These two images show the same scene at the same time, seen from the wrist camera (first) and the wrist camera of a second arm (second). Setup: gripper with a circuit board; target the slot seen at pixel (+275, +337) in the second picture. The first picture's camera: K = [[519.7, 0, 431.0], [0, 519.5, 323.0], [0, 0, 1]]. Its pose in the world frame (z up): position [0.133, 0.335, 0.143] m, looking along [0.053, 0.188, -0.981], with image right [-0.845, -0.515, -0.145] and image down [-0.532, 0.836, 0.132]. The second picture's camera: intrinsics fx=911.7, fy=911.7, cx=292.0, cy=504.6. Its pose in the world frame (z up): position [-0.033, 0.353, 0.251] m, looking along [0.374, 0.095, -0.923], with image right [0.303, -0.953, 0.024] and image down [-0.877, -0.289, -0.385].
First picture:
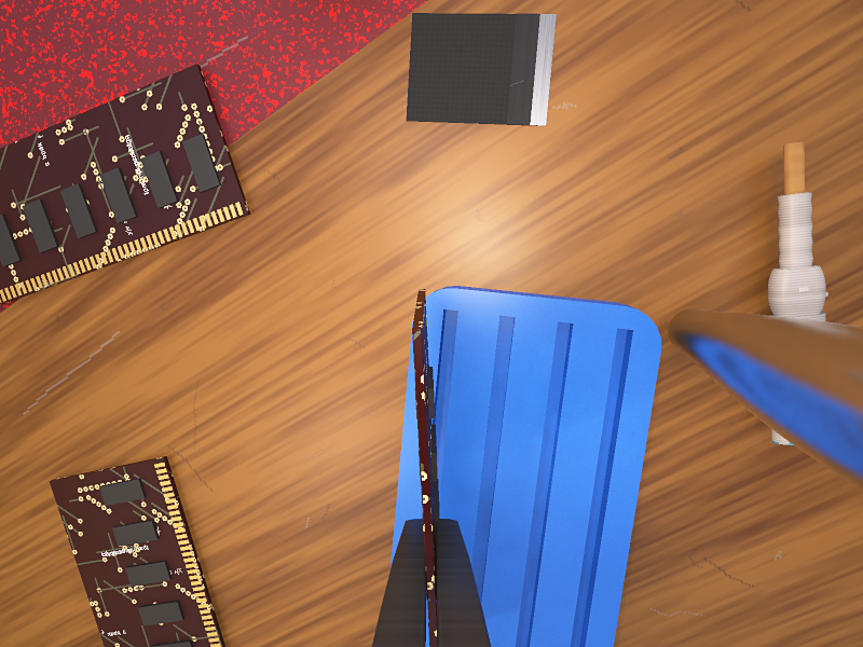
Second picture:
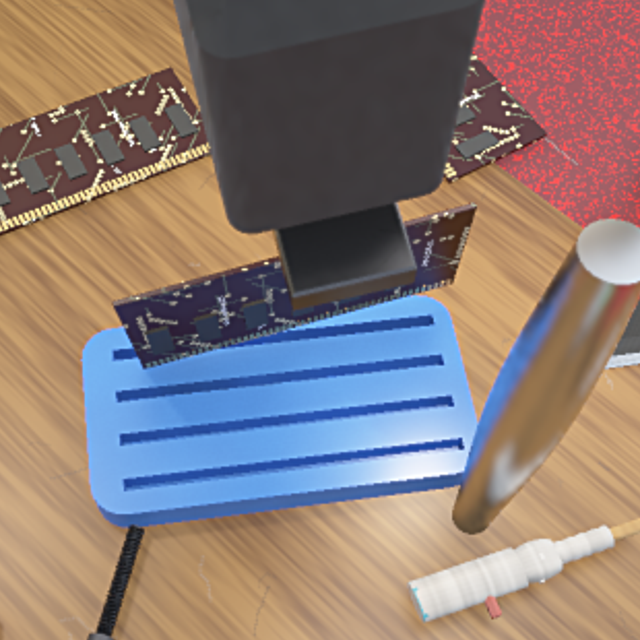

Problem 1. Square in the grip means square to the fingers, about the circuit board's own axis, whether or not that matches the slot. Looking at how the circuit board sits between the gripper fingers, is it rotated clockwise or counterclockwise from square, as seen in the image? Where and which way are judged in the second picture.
Counterclockwise
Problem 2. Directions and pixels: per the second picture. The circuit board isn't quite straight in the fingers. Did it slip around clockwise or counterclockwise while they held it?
It slipped around counterclockwise, 3 degrees.
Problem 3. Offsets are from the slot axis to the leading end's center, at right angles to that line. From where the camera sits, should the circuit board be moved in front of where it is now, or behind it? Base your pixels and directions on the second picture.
in front
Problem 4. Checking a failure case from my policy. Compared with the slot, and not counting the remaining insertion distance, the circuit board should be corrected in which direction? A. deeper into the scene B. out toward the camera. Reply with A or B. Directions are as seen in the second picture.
B
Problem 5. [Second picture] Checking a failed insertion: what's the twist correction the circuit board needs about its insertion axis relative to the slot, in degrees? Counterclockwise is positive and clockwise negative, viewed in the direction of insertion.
-8°
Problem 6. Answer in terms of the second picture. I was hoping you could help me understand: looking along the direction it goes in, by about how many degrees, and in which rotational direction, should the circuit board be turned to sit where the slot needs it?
8° clockwise
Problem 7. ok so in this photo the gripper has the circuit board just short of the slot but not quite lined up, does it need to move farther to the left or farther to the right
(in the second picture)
farther to the left
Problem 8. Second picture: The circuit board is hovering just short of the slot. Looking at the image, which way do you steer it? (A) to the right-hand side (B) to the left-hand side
B
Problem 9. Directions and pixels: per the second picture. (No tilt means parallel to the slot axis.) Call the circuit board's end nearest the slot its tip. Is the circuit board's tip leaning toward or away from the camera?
It's leaning away from the camera.
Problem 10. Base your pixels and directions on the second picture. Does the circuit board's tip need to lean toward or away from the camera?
It needs to lean toward the camera.
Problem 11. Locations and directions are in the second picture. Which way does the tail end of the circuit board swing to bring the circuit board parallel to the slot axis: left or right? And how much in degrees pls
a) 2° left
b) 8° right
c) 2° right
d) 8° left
c
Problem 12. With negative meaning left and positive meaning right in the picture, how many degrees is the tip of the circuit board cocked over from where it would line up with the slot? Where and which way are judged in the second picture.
2°
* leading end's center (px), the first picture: (431, 474)
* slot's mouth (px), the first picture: (432, 491)
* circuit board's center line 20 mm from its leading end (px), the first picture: (431, 519)
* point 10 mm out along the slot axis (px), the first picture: (427, 509)
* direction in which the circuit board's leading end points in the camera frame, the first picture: [0.00, -0.22, 0.98]
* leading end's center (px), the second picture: (298, 324)
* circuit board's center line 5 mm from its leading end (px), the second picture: (298, 317)
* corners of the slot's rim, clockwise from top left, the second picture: (113, 350), (430, 314), (433, 325), (114, 360)
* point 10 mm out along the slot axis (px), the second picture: (275, 318)
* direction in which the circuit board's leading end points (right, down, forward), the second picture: [0.02, 0.23, 0.97]
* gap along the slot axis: 5.4 mm
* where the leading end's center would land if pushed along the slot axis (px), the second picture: (298, 334)
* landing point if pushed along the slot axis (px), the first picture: (434, 466)
